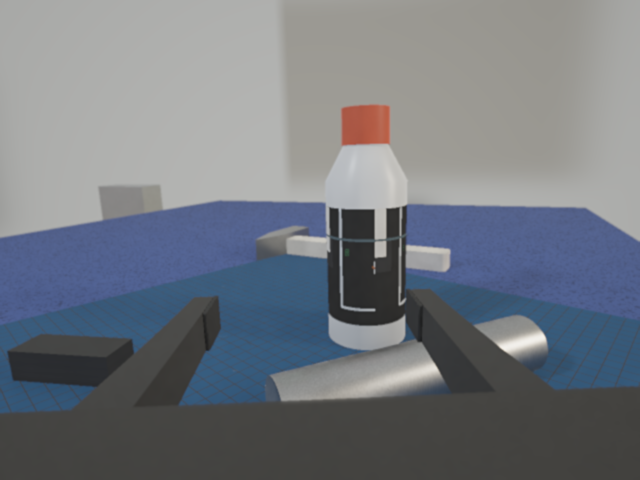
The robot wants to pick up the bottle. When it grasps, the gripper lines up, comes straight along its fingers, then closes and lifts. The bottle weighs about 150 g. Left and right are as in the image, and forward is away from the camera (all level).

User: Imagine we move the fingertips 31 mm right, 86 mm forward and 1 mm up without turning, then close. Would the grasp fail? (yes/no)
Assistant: yes

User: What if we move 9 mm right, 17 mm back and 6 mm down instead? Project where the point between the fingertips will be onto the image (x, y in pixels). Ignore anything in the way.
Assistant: (340, 345)

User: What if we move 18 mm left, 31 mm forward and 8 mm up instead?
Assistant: (270, 264)

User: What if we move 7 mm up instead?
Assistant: (312, 289)

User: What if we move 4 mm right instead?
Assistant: (323, 308)
